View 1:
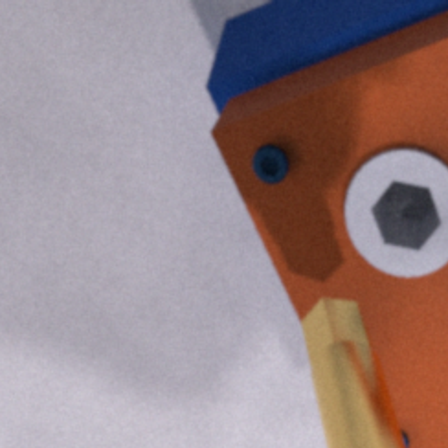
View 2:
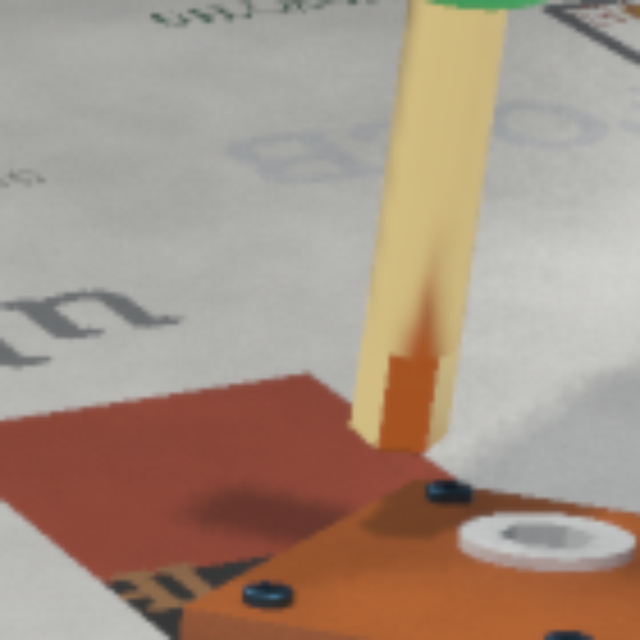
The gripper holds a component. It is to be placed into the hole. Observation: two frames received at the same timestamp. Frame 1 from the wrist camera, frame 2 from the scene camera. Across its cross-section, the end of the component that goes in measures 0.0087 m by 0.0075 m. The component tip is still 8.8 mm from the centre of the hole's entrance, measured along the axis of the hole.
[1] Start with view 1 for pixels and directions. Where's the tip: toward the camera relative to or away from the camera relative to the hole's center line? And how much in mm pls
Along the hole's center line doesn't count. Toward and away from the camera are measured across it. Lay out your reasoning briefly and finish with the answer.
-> View 1: tip at [333, 323], hole at [406, 216]
View 2: tip at [398, 434], hole at [547, 535]
Let g be the gap along the axis, d the offset away from view 1's camera, and s the offset to the right in view 1
s ≈ -7.1 mm
In view 1 it looks 13.6 mm out along the axis: 0.34 g + 0.94 d + 0.07 s = 13.6
In view 2 it looks 8.0 mm out along the axis: 0.97 g - 0.16 d - 0.2 s = 8.0
Solving: g = 8.7 mm, d = 11.8 mm
So: away, 11.8 mm
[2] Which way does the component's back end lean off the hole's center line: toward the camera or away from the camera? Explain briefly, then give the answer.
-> Tip at [333, 323]
20 mm back along its center line: [359, 423]
If it were straight, that would be at [318, 402]
The difference has a component of 16.2 px away from the camera
At about 7.68 px/mm, that's 16.2 / 7.68 = 2.1 mm
Its back end leans asin(2.1 / 20) = 6° that way, so its tip points toward the camera
So: away
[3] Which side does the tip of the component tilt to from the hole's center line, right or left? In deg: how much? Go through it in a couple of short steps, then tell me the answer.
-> Tip at [333, 323]
20 mm back along its center line: [359, 423]
If it were straight, that would be at [318, 402]
The difference has a component of 43.5 px right
At about 8.8 px/mm, that's 43.5 / 8.8 = 4.9 mm
Its back end leans asin(4.9 / 20) = 14° that way, so its tip points left
So: left, 14°
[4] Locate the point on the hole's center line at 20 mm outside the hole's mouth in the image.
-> [400, 281]
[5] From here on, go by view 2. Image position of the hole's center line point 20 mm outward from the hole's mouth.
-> [562, 315]
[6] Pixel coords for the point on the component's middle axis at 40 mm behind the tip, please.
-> [454, 27]
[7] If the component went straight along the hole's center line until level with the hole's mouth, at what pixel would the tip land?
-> [392, 531]
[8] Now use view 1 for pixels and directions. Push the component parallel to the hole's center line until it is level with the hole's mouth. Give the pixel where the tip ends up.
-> [339, 294]
